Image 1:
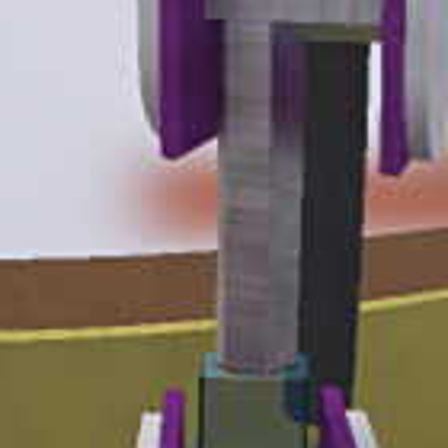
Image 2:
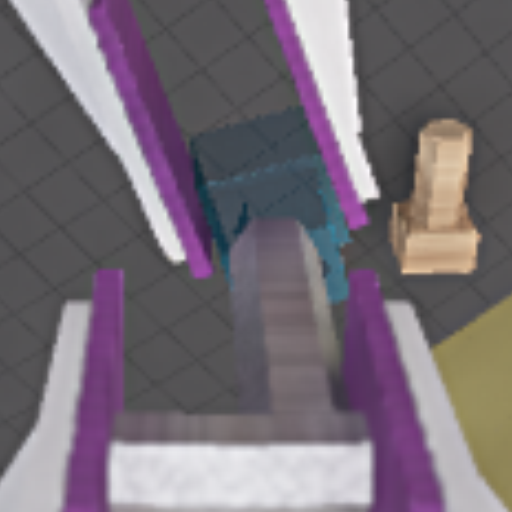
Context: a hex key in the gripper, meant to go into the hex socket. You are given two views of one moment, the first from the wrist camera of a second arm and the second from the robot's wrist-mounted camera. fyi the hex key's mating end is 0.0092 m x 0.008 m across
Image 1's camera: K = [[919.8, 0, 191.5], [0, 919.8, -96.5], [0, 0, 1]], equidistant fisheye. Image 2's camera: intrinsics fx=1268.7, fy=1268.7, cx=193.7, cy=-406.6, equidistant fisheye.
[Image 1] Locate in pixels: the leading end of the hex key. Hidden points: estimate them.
(255, 359)

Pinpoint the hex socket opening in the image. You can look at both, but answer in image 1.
(254, 365)

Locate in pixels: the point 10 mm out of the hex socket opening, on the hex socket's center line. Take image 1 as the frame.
(256, 284)

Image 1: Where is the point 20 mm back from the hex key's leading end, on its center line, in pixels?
(258, 189)

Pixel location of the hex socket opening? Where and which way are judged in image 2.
(286, 277)

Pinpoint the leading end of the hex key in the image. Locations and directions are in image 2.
(273, 249)

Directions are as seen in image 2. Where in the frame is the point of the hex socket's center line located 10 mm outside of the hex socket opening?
(297, 334)

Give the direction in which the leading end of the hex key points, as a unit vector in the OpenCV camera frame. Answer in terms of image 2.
[0.00, 0.06, 1.00]

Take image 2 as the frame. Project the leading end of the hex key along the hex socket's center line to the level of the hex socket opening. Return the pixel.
(270, 235)

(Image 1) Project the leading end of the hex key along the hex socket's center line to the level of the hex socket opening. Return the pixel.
(255, 380)

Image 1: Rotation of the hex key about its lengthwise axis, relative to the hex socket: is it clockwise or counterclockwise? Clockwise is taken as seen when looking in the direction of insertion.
clockwise

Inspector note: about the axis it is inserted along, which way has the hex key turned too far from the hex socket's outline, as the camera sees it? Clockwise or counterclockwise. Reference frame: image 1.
clockwise

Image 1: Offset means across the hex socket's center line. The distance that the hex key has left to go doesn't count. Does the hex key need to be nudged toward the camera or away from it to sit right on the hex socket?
Away from it

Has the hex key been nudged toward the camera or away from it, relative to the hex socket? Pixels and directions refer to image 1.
Toward it

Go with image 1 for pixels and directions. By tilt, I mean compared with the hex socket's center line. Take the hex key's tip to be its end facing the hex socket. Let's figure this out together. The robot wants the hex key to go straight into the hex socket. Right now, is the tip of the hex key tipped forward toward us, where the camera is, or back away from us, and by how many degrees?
Back away from us, 11 degrees.

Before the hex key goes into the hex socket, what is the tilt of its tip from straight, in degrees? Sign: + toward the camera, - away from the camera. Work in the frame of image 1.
-11°

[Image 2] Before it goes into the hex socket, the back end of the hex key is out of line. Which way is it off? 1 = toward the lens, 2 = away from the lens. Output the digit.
1

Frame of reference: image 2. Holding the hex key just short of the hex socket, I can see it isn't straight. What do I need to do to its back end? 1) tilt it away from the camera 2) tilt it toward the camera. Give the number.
1
